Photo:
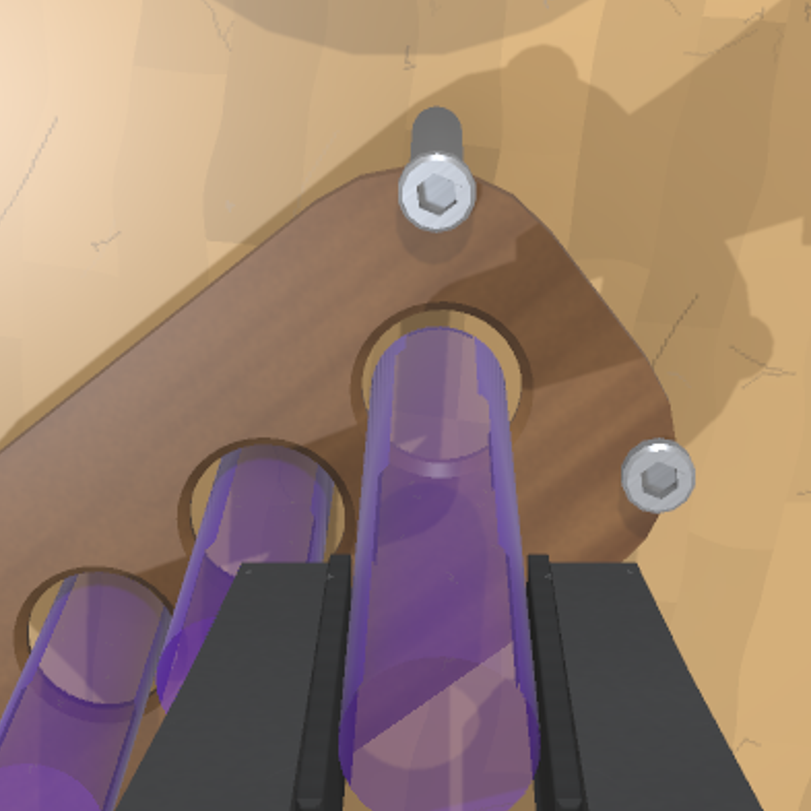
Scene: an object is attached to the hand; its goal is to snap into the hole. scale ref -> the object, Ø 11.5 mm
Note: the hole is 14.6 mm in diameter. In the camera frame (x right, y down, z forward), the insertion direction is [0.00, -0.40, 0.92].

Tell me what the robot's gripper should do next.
Move the object 3 mm away from the camera. Then push it straight in.
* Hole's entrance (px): (441, 391)
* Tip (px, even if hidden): (438, 387)
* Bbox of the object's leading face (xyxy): [377, 329, 498, 444]
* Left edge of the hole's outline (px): (361, 391)
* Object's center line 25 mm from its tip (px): (438, 498)
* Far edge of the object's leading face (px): (438, 444)
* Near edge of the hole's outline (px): (441, 313)
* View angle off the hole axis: 18°
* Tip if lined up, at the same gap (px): (441, 424)
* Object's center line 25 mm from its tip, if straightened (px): (438, 489)
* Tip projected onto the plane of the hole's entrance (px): (438, 356)
